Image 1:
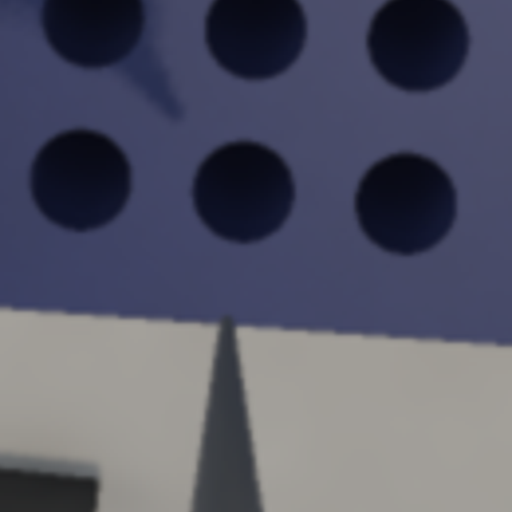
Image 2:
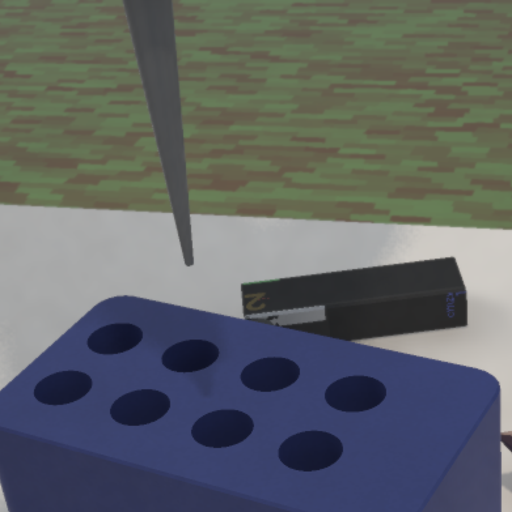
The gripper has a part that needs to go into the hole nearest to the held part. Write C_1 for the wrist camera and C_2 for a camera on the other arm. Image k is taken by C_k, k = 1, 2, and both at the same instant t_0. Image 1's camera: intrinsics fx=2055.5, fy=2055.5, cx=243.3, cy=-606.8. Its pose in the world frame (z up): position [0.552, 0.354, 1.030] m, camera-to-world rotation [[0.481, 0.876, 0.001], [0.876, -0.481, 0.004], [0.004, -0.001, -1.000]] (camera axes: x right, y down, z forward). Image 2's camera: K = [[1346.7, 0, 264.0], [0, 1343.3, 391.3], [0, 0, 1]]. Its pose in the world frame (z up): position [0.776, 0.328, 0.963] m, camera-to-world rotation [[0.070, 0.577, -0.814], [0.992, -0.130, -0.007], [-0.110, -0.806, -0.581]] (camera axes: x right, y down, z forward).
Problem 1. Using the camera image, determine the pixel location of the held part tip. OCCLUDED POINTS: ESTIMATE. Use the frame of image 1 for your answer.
(226, 323)
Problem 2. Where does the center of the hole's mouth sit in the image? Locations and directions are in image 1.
(243, 191)
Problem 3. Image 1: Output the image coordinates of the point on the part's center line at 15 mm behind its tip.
(226, 420)
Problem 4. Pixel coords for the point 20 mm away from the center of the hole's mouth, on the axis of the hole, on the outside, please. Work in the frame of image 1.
(244, 287)
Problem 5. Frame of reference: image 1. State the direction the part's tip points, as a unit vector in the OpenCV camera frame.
[-0.01, 0.00, 1.00]
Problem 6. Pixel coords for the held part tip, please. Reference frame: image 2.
(189, 263)
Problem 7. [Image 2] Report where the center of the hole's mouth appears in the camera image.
(222, 428)
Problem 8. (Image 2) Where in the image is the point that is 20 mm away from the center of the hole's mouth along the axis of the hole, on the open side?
(204, 315)
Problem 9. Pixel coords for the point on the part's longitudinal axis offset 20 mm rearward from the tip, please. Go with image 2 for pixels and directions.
(168, 130)
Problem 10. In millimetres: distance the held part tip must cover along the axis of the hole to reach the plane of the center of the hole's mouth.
27.8 mm
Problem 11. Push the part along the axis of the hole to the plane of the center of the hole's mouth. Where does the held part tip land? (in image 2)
(216, 424)
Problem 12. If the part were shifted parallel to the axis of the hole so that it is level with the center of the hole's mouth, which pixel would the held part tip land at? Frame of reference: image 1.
(228, 184)
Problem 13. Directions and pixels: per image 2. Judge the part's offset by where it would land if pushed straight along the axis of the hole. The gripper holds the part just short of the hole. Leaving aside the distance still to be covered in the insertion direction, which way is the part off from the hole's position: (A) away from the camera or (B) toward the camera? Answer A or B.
A
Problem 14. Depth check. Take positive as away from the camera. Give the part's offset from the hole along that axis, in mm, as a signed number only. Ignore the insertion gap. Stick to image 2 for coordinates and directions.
+1.3
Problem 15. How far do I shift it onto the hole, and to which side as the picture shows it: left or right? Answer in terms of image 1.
1.4 mm to the right
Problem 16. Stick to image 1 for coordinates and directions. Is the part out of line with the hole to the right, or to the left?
left
